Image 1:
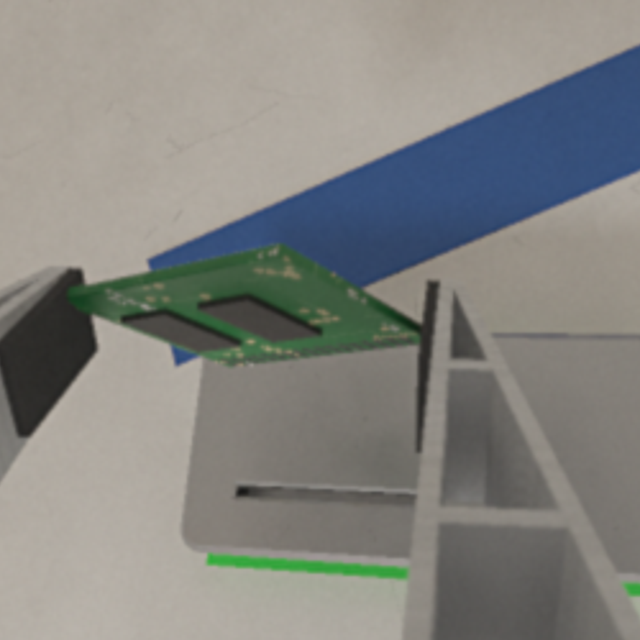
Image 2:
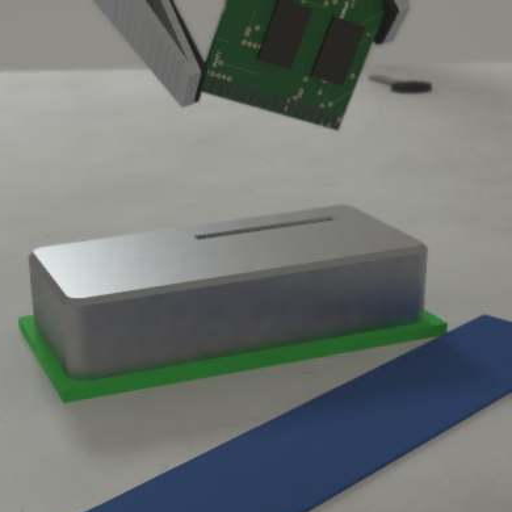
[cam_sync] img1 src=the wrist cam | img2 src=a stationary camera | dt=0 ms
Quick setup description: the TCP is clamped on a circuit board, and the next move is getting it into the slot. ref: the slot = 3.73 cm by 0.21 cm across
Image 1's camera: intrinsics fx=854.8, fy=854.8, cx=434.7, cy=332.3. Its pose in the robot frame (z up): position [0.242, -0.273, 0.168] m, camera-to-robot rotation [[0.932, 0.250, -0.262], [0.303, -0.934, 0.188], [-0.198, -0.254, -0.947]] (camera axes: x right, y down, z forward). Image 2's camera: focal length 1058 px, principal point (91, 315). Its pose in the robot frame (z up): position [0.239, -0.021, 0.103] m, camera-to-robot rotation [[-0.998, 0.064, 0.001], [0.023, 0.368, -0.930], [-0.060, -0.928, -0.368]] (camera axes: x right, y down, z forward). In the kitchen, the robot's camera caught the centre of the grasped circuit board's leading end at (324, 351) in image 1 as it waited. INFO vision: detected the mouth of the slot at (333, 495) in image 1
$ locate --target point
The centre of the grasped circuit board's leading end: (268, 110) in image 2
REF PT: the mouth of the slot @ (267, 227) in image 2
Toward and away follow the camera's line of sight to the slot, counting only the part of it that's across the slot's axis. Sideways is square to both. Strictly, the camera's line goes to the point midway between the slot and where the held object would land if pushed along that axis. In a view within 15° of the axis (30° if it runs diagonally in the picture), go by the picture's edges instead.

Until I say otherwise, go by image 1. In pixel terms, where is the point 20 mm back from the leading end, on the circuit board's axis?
(223, 304)
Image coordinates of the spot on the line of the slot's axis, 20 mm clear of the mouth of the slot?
(293, 485)
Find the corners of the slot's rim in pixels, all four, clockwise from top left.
(235, 484), (437, 494), (436, 507), (234, 496)
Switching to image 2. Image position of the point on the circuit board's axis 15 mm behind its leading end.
(292, 45)
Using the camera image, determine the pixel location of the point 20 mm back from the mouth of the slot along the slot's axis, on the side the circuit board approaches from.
(267, 149)
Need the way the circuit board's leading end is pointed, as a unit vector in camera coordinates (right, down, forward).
[-0.30, 0.90, 0.32]
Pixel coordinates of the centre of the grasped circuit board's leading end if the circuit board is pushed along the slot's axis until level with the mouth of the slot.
(268, 252)
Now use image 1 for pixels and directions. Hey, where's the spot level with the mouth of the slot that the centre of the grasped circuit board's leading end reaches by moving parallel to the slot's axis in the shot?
(384, 394)
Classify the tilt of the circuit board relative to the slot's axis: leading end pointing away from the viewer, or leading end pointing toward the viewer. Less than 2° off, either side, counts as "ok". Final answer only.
toward
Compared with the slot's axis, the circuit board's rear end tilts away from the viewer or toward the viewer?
away
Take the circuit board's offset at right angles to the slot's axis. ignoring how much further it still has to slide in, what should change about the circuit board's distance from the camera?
make it farther
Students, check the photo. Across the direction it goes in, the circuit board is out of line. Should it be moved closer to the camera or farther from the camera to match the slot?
Farther
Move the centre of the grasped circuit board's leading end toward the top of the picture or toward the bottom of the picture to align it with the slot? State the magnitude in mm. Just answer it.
20 mm down
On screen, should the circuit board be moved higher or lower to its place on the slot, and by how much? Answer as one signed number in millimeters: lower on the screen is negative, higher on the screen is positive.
-20 mm
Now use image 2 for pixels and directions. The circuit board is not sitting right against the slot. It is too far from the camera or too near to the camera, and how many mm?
Too near to the camera, by 20 mm.
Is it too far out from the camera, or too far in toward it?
Too far in toward the camera, 20 mm.
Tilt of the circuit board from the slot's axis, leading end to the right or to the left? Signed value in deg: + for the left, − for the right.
20
